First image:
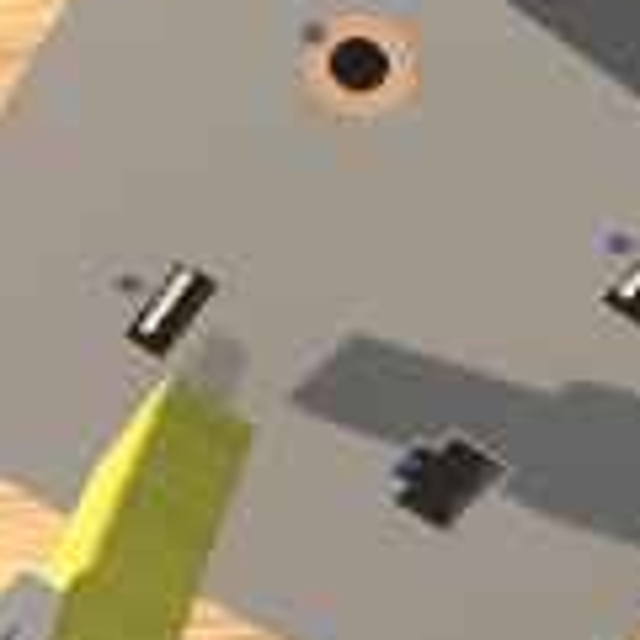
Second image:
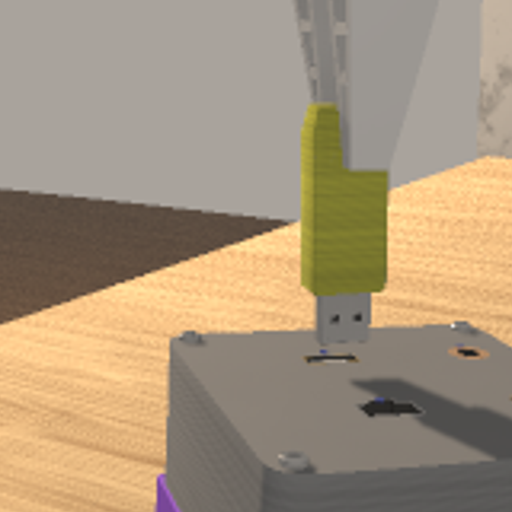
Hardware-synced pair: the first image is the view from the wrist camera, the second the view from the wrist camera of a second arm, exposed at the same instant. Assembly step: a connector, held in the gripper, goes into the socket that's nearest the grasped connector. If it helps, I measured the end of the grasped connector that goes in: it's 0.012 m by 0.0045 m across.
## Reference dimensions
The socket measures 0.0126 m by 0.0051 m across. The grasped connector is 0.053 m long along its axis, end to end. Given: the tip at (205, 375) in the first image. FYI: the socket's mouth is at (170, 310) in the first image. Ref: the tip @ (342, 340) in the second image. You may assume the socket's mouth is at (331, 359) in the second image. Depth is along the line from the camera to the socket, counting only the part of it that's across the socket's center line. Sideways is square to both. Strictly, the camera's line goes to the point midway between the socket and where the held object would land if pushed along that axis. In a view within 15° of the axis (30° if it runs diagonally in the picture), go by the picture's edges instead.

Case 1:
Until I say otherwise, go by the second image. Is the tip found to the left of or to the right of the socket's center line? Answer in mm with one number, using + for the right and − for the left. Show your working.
Tip at (342, 340), socket at (331, 359)
Gap along the axis ≈ 6.3 mm
Pushed straight in, it lands at (340, 366)
Its miss has a component of 9.8 px to the right
Scale that way ≈ 4.31 px/mm
Offset = 9.8 / 4.31 = 2.3 mm
Answer: +2.3
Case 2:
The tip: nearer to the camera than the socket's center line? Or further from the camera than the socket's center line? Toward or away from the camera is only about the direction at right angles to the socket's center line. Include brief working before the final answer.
The second image: tip at (342, 340), socket at (331, 359)
The first image: tip at (205, 375), socket at (170, 310)
Let g be the gap along the axis, d the offset away from the second image's camera, and s the offset to the right in the second image
s ≈ 2.3 mm
In the second image it looks 4.5 mm out along the axis: 0.96 g + 0.28 d = 4.5
In the first image it looks 6.0 mm across the axis (right is positive): -0.86 d + 0.5 s = 6.0
Solving: g = 6.3 mm, d = -5.6 mm
Answer: nearer
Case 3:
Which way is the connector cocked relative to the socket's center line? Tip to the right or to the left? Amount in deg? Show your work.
Tip at (342, 340)
30 mm back along its center line: (344, 210)
If it were straight, that would be at (349, 210)
The difference has a component of 5.1 px to the left
At about 4.5 px/mm, that's 5.1 / 4.5 = 1.1 mm
Its tail end leans asin(1.1 / 30) = 2° that way, so its tip points to the right
Answer: 2° right
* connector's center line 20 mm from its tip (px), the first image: (149, 506)
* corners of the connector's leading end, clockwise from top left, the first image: (214, 328), (252, 352), (196, 420), (159, 398)
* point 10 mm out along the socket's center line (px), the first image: (145, 366)
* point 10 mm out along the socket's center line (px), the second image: (333, 317)
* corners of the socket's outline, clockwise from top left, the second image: (302, 357), (352, 355), (360, 361), (309, 363)
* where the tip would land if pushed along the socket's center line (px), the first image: (219, 340)
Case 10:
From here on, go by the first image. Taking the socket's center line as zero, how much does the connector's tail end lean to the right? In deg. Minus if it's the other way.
-1
